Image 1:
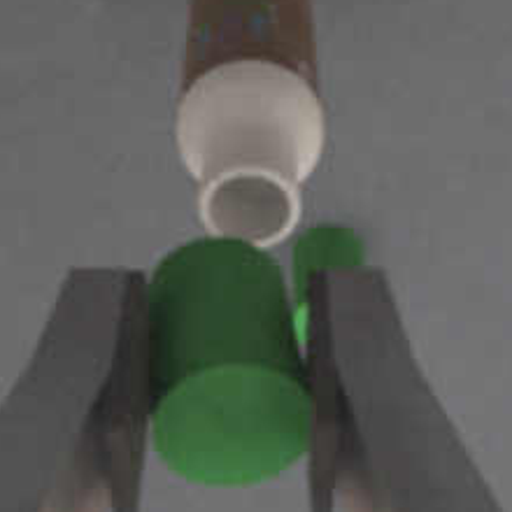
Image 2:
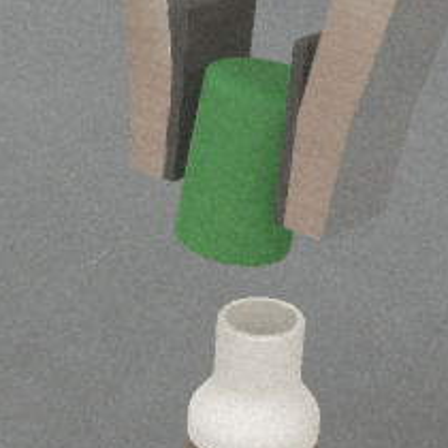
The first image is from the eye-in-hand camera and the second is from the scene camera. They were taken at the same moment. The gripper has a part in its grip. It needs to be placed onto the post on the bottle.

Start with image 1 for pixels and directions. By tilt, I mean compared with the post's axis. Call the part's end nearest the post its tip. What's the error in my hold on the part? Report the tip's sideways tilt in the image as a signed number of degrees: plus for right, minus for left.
-6°
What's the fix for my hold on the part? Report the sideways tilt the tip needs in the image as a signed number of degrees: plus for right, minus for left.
6°
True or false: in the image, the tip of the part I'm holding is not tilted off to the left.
False
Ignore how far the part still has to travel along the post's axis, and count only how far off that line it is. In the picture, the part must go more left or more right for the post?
More right
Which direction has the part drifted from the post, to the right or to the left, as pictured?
It has drifted to the left.
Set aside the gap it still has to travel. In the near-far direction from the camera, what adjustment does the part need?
Move it nearer the camera.
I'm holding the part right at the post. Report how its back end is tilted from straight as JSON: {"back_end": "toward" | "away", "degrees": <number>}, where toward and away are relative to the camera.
{"back_end": "toward", "degrees": 6}
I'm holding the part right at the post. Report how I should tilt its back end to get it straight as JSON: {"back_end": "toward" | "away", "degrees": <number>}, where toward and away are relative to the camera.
{"back_end": "away", "degrees": 6}
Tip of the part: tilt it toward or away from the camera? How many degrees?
Toward, 6°
